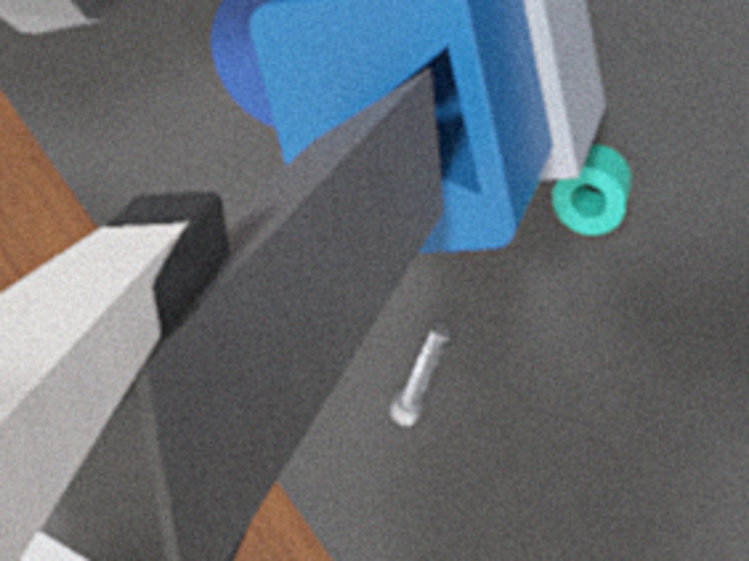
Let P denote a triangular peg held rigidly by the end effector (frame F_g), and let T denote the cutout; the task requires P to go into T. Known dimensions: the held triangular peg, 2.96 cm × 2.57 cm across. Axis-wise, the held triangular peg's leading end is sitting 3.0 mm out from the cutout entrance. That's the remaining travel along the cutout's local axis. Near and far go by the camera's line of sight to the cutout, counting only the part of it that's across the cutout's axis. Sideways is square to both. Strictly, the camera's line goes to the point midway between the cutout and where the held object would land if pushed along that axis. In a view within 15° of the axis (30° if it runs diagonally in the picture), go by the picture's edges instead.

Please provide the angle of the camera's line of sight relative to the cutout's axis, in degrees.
32°
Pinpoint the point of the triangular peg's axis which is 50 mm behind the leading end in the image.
x=270, y=284
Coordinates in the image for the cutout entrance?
x=421, y=125
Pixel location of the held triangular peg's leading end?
x=396, y=138
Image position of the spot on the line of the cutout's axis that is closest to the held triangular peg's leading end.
x=416, y=132
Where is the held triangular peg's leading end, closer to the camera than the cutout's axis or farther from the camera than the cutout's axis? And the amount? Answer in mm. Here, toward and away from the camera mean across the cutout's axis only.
farther, 4.0 mm
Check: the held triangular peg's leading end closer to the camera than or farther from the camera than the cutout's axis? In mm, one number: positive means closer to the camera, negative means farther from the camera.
-4.0
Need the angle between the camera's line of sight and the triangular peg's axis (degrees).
32°
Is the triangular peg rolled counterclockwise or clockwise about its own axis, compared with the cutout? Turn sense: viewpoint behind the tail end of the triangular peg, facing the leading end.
clockwise
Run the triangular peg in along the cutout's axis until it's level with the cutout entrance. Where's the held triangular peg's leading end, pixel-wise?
x=402, y=132
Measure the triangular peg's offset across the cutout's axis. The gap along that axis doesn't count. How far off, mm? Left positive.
2.1 mm
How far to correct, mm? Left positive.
-2.1 mm
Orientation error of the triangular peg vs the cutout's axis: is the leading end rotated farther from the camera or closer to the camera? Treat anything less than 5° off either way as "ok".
ok
